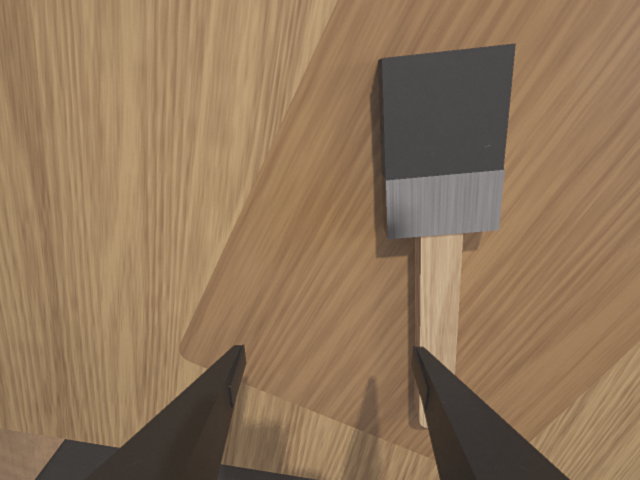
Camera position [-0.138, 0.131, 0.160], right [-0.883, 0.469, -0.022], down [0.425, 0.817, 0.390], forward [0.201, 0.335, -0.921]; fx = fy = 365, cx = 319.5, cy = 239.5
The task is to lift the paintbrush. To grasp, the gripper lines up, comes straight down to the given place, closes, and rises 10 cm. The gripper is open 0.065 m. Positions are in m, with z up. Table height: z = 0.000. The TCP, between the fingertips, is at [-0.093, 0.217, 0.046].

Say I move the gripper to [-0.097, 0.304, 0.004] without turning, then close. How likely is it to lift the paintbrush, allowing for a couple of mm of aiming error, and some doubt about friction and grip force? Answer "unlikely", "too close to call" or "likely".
likely

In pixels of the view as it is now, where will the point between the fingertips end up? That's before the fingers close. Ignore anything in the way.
[405, 410]

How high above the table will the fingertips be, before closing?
0.004 m
